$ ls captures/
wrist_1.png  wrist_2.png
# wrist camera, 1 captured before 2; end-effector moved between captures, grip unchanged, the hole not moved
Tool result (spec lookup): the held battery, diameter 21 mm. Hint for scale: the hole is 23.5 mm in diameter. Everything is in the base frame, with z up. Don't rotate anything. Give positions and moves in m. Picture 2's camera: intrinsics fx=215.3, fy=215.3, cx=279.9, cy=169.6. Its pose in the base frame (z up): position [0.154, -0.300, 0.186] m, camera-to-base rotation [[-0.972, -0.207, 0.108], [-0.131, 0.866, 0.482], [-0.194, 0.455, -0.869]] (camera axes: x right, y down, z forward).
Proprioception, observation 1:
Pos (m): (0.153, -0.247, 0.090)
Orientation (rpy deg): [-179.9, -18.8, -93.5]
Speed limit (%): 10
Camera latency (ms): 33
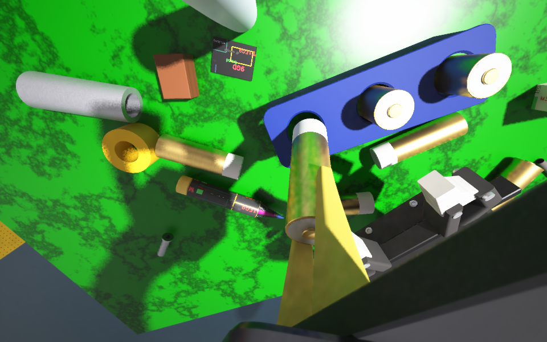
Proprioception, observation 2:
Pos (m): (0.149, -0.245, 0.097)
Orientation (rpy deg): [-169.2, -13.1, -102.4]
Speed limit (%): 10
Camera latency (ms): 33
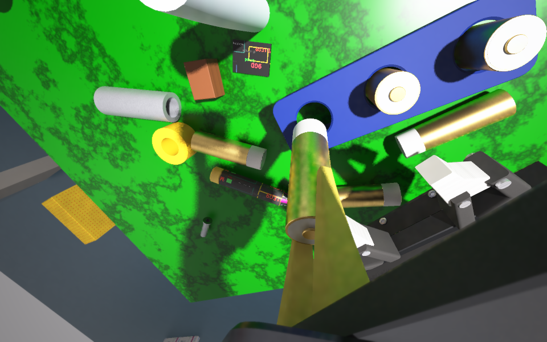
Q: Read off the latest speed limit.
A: 10%
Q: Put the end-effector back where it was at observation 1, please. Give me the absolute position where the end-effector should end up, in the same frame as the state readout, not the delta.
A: (0.153, -0.247, 0.090)
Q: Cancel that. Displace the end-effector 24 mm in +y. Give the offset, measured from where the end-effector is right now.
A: (0.000, 0.024, 0.000)
